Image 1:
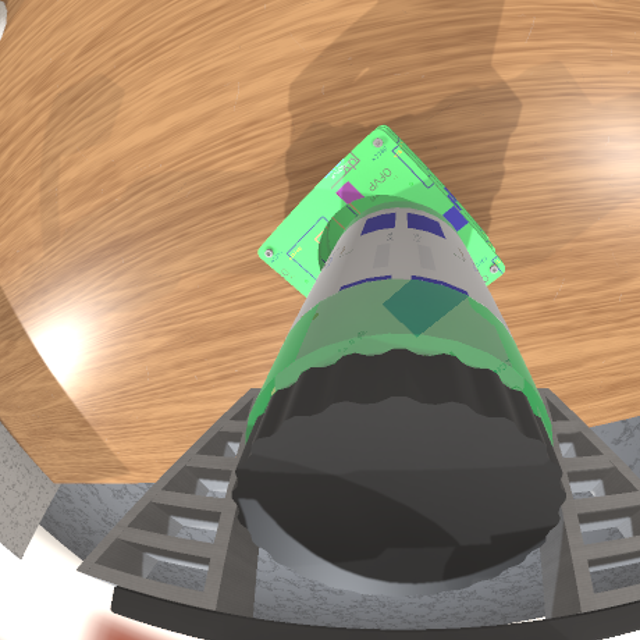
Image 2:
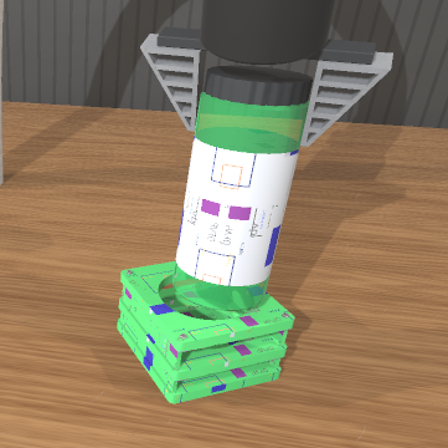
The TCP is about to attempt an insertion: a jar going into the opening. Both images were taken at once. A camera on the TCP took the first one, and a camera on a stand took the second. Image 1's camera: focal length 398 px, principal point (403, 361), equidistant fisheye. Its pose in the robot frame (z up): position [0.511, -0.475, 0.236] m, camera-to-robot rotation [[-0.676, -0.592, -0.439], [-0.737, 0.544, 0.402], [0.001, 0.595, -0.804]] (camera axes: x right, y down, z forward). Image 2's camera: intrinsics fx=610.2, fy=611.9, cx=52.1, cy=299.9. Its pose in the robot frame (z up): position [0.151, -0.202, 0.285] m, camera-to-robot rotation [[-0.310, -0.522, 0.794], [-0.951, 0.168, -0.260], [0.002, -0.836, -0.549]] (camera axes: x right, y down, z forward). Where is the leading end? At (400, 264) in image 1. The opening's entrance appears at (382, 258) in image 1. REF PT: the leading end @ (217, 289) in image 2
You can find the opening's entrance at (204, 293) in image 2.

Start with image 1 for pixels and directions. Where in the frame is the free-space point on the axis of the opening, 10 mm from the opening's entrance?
(381, 266)
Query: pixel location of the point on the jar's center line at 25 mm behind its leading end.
(400, 283)
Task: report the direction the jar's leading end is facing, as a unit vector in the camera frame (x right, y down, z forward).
[-0.01, -0.53, 0.85]
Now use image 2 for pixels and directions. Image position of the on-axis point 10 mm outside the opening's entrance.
(206, 281)
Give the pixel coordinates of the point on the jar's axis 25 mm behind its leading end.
(223, 257)
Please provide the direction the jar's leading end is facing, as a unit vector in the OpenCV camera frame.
[-0.04, 0.87, 0.49]
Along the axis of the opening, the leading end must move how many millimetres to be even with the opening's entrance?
6.1 mm
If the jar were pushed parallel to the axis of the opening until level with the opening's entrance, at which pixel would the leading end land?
(216, 297)
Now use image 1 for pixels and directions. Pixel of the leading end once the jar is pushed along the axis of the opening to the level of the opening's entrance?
(400, 259)
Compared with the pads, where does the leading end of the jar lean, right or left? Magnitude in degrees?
0°
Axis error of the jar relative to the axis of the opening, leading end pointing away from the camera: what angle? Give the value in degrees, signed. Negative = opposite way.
+4
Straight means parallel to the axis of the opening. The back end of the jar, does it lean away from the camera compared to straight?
No
